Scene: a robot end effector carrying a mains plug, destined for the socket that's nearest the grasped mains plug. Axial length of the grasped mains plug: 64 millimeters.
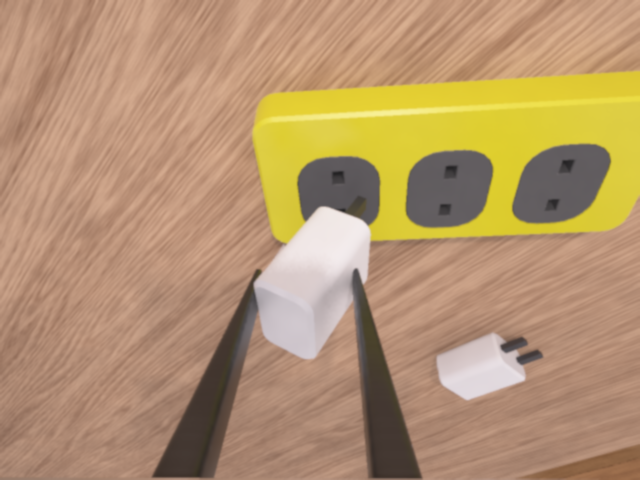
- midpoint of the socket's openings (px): (339, 197)
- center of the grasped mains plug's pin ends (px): (361, 220)
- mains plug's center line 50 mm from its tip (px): (303, 298)
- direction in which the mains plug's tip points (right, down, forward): [0.50, -0.62, 0.60]
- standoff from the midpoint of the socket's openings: 9 mm
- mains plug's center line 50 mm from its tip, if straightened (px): (368, 312)
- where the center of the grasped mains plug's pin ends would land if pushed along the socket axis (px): (360, 207)

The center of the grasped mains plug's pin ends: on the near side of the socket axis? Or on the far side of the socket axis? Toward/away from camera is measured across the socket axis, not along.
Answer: far side

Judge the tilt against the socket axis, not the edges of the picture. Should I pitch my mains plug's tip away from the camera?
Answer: No.

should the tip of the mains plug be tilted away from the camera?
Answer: no

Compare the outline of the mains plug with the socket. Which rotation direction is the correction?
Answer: Counterclockwise

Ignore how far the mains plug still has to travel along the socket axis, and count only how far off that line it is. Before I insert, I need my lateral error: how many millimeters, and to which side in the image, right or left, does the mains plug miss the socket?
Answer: 10 mm, right

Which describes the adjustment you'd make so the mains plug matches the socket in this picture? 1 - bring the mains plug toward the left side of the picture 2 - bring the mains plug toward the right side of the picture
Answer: 1

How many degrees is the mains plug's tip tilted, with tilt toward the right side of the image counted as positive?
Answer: 29°
